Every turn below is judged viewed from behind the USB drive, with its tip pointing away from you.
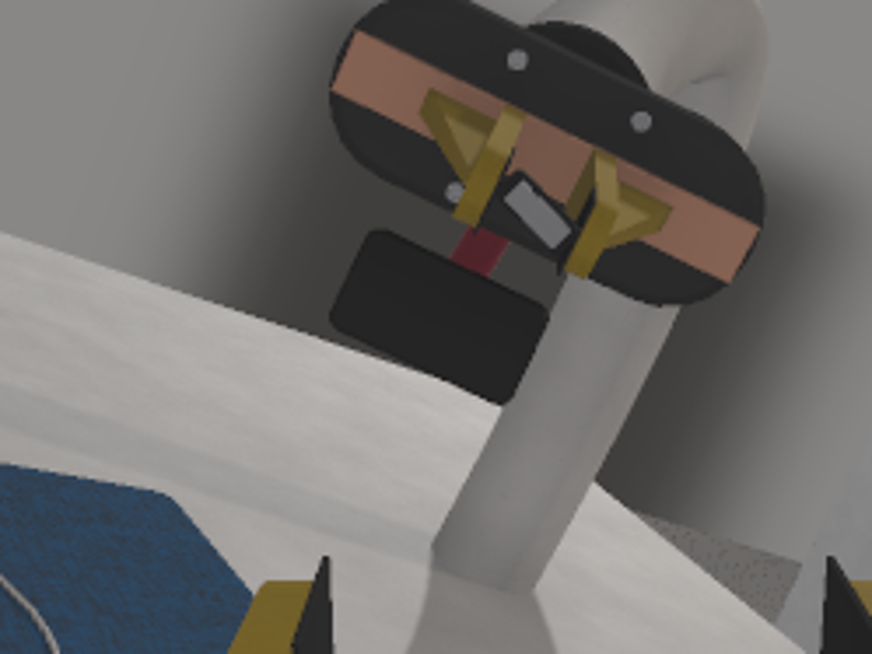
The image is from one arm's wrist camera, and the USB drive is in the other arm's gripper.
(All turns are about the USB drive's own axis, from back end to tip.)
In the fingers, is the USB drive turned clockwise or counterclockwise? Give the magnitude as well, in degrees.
counterclockwise, 19.5°
